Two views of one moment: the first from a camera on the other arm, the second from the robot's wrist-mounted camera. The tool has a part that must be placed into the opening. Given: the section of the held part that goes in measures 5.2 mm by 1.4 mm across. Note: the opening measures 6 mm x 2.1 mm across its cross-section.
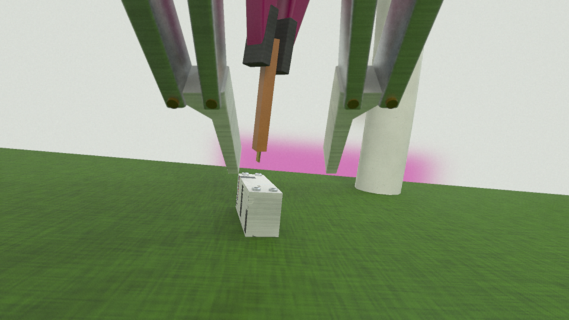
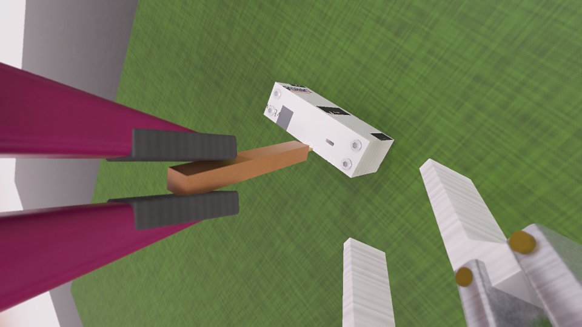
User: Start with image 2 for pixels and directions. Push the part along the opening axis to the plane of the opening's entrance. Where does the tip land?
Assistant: (328, 146)

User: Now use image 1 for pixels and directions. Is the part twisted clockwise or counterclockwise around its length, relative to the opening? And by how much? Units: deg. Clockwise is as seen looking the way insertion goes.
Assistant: Can't tell exactly from this view: somewhere between 5 deg clockwise and 23 deg counterclockwise. A closer look or another angle would help.

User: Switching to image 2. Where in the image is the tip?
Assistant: (308, 148)

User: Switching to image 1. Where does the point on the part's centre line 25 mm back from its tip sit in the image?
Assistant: (261, 126)

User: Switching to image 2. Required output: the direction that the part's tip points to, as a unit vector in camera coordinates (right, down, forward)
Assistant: [0.54, -0.17, 0.82]

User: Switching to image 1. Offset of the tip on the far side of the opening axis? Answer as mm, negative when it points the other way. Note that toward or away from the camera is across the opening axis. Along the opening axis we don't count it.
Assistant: -0.8

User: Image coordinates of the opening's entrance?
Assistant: (259, 186)

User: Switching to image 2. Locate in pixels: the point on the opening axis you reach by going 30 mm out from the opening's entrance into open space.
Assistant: (295, 144)

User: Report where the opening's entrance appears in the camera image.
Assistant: (329, 142)

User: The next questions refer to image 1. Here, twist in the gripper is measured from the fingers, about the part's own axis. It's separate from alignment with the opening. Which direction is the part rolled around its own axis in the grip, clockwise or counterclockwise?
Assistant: clockwise

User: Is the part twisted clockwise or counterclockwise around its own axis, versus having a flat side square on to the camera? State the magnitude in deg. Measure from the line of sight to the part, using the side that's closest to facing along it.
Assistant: Can't tell exactly from this view: probably between 30 deg clockwise and 34 deg counterclockwise. A closer look or another angle would help.

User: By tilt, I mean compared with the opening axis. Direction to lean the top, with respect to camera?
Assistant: Away from the camera.

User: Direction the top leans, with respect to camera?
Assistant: Toward the camera.

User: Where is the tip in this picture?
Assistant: (257, 161)

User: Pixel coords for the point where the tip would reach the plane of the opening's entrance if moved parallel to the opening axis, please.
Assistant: (255, 186)

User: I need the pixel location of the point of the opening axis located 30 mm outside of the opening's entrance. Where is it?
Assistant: (262, 144)

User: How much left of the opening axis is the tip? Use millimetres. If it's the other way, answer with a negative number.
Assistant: 2.4

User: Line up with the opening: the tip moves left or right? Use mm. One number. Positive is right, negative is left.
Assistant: 2.4

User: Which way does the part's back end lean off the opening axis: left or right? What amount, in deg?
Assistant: 1 deg right

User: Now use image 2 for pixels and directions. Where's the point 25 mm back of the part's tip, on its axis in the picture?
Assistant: (281, 155)

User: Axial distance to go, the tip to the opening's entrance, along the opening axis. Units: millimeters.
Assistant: 17.8 mm

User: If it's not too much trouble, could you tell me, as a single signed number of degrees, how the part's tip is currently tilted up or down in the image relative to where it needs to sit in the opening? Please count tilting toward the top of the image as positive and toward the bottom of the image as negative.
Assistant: +5°

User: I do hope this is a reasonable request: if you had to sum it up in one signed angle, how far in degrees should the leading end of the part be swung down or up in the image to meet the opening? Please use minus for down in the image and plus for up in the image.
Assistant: -5°

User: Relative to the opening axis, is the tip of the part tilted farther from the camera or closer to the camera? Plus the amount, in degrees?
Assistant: 8 deg farther

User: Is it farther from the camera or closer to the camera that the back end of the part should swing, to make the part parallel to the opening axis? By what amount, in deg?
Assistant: 8 deg farther
